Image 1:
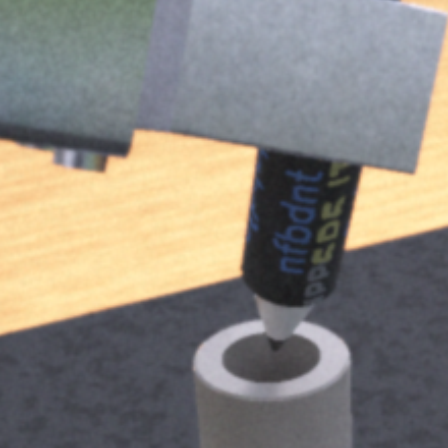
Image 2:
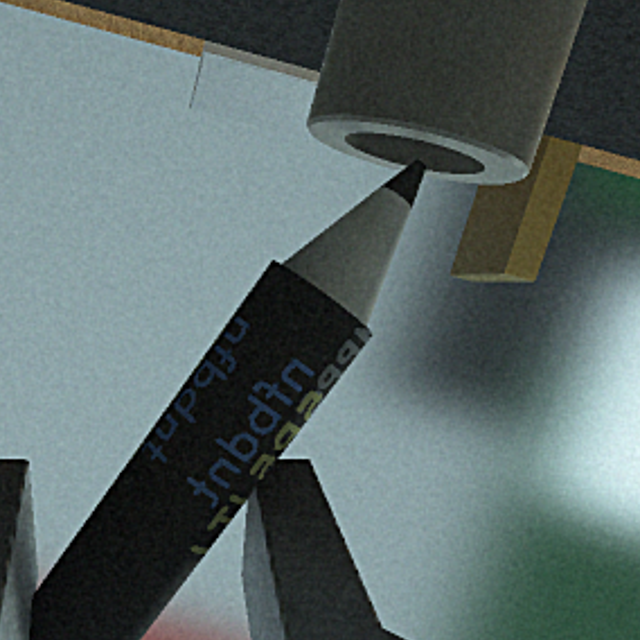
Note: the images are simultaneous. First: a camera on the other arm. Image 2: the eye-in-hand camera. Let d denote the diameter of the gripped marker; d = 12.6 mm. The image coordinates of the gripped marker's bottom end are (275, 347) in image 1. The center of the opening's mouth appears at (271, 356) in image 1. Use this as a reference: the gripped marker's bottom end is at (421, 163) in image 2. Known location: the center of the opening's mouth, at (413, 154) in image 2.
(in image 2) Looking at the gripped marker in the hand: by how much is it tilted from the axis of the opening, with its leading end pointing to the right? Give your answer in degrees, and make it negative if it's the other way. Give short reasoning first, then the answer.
Leading end at (421, 163)
50 mm back along its center line: (124, 565)
If it were straight, that would be at (275, 634)
The difference has a component of 161.7 px to the left
At about 9.09 px/mm, that's 161.7 / 9.09 = 17.8 mm
Its rear end leans asin(17.8 / 50) = 21° that way, so its leading end points to the right
Answer: 21
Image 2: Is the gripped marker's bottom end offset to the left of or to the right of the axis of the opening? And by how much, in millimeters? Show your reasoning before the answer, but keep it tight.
Leading end at (421, 163), opening at (413, 154)
Gap along the axis ≈ 0.4 mm
Pushed straight in, it lands at (422, 159)
Its miss has a component of 10.4 px to the right
Scale that way ≈ 10.61 px/mm
Offset = 10.4 / 10.61 = 1.0 mm
Answer: Right, 1.0 mm
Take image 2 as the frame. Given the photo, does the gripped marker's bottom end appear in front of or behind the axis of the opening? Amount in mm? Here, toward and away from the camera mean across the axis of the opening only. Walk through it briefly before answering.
Image 2: leading end at (421, 163), opening at (413, 154)
Image 1: leading end at (275, 347), opening at (271, 356)
Let g be the gap along the axis, d the offset away from image 2's camera, and s the offset to the right in image 2
s ≈ 1.0 mm
In image 2 it looks 0.6 mm out along the axis: 0.98 g + 0.18 d = 0.6
In image 1 it looks 0.6 mm across the axis (right is positive): 0.82 d - 0.57 s = 0.6
Solving: g = 0.4 mm, d = 1.4 mm
Answer: Behind, 1.4 mm
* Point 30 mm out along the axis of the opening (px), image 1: (260, 149)
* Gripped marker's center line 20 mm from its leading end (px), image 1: (294, 245)
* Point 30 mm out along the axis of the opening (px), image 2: (320, 457)
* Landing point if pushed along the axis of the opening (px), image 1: (275, 350)
